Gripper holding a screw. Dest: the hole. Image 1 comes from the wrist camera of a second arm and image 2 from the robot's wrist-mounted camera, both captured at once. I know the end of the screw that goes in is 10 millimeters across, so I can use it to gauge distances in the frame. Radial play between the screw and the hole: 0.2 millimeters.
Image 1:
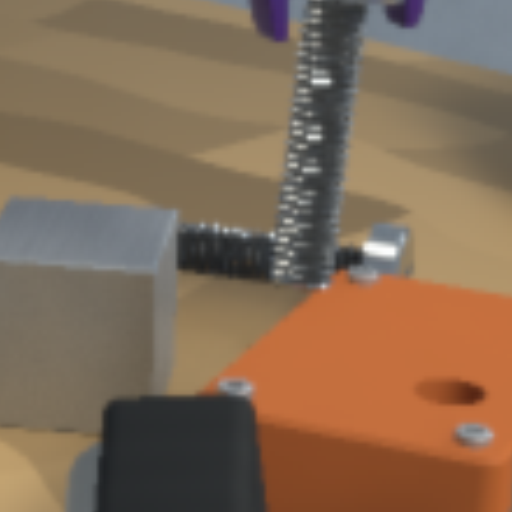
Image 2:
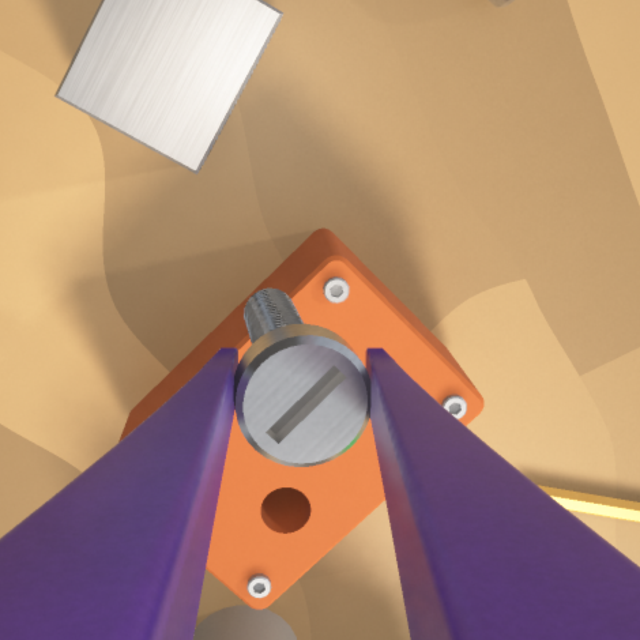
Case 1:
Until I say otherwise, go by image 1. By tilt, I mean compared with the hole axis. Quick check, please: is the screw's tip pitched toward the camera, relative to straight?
Yes
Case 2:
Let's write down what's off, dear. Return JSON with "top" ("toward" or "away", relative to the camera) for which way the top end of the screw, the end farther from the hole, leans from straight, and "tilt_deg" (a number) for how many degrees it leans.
{"top": "away", "tilt_deg": 3}
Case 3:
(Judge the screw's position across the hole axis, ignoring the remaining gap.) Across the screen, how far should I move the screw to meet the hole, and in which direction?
23.2 mm to the right
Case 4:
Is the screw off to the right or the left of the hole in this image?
The left
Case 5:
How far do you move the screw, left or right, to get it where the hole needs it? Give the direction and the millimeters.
23.2 mm right
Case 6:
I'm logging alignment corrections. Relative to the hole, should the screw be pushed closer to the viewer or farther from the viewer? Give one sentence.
It should be pushed closer to the viewer.
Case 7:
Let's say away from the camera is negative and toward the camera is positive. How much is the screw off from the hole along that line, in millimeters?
-35.8 mm
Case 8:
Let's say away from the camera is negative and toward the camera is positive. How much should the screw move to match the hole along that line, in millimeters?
+35.8 mm
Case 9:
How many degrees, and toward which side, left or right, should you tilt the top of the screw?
4 degrees, left
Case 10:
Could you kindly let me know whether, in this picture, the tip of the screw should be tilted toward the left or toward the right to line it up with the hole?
The tip should be tilted toward the right.
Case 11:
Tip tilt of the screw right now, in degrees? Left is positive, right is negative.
+4°
